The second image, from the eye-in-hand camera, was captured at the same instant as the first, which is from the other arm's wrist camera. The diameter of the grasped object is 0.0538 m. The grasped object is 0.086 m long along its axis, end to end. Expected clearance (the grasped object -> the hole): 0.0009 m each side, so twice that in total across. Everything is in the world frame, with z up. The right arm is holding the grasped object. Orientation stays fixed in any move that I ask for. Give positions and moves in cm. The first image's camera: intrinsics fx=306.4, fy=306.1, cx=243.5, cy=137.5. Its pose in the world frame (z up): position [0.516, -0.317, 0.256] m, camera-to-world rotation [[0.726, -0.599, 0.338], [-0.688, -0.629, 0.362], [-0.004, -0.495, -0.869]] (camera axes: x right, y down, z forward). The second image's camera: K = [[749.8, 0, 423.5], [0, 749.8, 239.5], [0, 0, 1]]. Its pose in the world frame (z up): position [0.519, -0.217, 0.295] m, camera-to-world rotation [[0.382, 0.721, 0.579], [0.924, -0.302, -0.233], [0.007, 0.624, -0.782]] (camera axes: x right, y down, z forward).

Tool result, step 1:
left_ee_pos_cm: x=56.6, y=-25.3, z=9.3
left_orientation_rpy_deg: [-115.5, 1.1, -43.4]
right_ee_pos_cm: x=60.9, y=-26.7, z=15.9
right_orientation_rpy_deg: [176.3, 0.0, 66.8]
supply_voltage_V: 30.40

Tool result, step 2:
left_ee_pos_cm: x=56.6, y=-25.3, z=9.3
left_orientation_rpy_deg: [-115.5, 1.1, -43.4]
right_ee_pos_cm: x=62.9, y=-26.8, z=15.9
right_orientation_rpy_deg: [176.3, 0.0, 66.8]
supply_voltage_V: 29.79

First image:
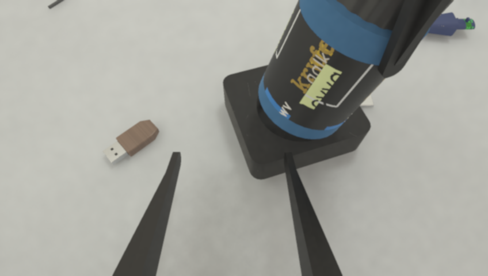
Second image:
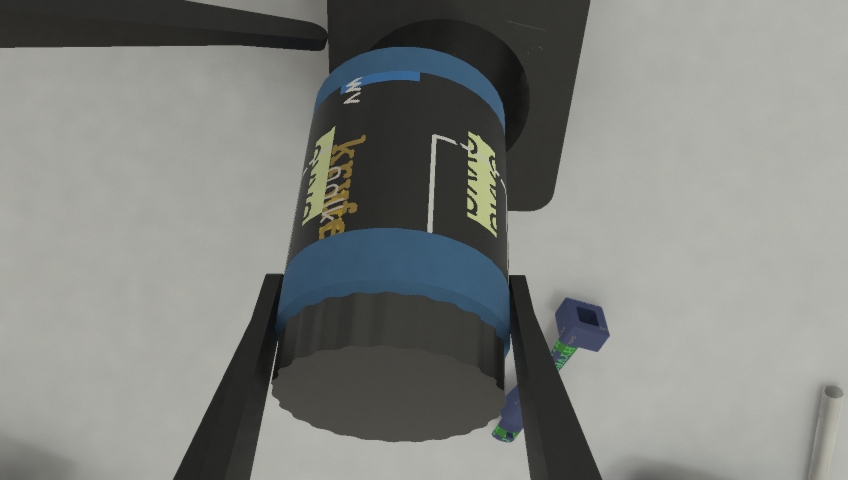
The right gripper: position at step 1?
x=60.9, y=-26.7, z=15.9
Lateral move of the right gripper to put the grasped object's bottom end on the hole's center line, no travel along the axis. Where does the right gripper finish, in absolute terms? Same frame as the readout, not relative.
x=63.8, y=-26.2, z=15.9
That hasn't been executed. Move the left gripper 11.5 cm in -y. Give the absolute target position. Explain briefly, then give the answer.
Now at x=56.6, y=-25.3, z=9.3
Move by x=0.0, y=-11.5, z=0.0
x: 56.6 + 0.0 = 56.6
y: -25.3 - 11.5 = -36.8
z: 9.3 + 0.0 = 9.3
Answer: x=56.6, y=-36.8, z=9.3
